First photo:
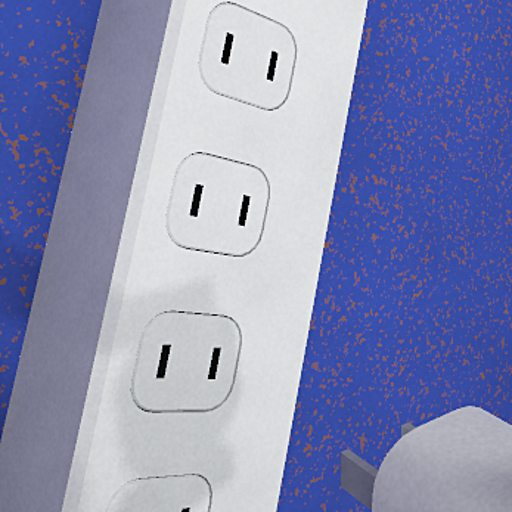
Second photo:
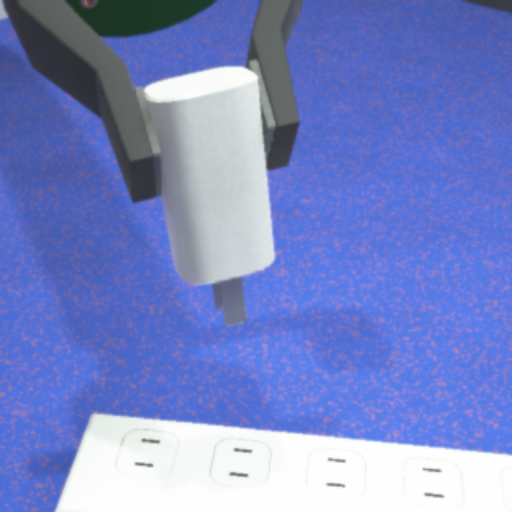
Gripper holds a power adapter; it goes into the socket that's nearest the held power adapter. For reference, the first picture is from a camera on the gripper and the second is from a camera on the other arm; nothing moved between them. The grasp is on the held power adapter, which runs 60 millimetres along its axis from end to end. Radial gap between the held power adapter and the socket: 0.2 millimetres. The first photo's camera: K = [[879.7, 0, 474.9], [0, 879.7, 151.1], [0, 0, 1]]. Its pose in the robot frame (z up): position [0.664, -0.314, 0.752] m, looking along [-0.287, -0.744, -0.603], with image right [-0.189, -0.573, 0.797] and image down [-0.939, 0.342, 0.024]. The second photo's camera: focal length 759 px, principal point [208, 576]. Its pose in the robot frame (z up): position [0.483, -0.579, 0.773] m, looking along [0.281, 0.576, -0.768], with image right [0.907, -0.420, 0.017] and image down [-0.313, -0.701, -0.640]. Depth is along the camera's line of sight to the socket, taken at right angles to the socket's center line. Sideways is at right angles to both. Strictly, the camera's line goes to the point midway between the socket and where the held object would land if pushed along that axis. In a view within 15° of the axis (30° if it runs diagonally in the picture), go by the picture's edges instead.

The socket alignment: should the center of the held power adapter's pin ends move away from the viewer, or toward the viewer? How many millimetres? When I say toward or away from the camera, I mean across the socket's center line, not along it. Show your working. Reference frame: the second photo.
The second photo: tip at [231, 315], socket at [240, 462]
The first photo: tip at [374, 452], socket at [189, 362]
Let g be the gap along the axis, d the offset away from the second photo's camera, and s the offset to the right in the second photo
s ≈ -5.8 mm
In the second photo it looks 42.8 mm out along the axis: 0.75 g + 0.66 d + 0.01 s = 42.8
In the first photo it looks 33.7 mm out along the axis: 0.61 g - 0.77 d - 0.21 s = 33.7
Solving: g = 55.5 mm, d = 1.8 mm
Final answer: 1.8 mm toward
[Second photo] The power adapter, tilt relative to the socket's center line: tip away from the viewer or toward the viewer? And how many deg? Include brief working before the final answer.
If it were straight, the power adapter would be seen about 59° from end-on
It's seen about 66° from end-on
Its rear end leans 66 - 59 = 7° away from the viewer, so its tip points toward the viewer
Final answer: 7° toward
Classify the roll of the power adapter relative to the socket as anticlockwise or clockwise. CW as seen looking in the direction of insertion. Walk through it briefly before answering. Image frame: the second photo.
Across its tip, its midline runs from [220, 318] to [241, 312]
Matched to the socket, that would run from [220, 316] to [241, 314]
So it's rolled about 21° anticlockwise
Final answer: Anticlockwise
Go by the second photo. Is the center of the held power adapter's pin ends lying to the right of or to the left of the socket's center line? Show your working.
Tip at [231, 315], socket at [240, 462]
Gap along the axis ≈ 55.6 mm
Pushed straight in, it lands at [224, 458]
Its miss has a component of 16.4 px to the left
Scale that way ≈ 2.85 px/mm
Offset = 16.4 / 2.85 = 5.8 mm
Final answer: Left
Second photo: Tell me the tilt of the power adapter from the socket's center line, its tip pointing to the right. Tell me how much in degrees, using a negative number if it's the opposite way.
10
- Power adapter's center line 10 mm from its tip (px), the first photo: [411, 478]
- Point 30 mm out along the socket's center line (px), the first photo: [285, 389]
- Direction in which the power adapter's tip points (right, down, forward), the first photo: [-0.69, -0.18, 0.70]
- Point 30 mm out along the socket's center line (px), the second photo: [245, 391]
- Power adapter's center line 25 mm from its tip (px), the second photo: [218, 228]
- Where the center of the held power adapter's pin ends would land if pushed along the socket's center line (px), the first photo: [178, 390]
